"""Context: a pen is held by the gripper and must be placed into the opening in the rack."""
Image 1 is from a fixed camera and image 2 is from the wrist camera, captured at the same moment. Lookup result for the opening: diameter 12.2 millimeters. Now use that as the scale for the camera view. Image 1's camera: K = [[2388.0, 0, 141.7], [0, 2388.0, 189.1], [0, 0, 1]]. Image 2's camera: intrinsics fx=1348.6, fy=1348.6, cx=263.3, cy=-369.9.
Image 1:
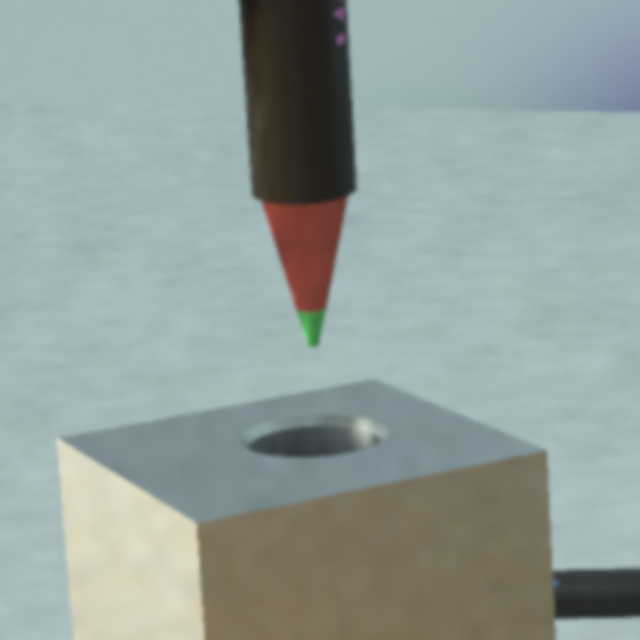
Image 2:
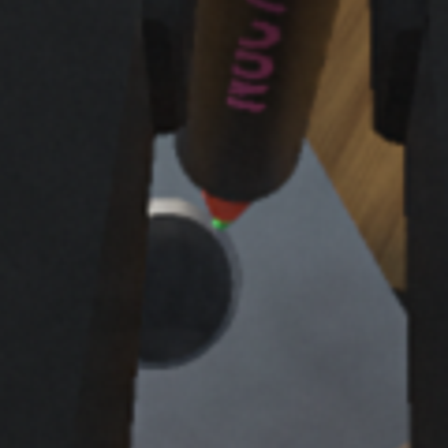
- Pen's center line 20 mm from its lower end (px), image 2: [245, 101]
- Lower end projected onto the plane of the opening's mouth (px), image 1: [320, 451]

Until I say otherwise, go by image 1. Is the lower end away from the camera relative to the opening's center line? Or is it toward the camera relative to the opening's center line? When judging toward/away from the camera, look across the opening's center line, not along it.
Toward

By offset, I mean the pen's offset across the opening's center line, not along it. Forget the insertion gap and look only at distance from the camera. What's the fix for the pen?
Move it away from the camera.

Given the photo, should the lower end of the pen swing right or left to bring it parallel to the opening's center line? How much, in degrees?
0°
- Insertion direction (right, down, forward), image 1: [0.07, 0.98, 0.17]

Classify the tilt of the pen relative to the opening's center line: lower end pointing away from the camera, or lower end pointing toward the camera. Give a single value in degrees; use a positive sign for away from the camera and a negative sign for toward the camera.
5

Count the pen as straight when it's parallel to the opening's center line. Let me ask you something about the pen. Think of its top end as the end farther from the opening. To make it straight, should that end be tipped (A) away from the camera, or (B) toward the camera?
A
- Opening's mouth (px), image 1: [314, 435]
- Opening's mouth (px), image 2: [159, 280]
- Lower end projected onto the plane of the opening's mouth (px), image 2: [223, 274]
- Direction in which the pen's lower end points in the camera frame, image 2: [-0.10, 0.73, 0.68]
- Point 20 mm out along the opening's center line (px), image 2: [147, 172]
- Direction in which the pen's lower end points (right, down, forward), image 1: [0.08, 0.96, 0.27]
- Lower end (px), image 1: [313, 345]
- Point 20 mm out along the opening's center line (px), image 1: [300, 222]
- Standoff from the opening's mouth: 10 mm
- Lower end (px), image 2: [221, 224]
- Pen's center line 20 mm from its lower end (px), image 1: [300, 128]

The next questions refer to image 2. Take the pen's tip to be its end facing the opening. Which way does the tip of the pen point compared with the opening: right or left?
Left

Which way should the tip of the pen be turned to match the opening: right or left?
Right
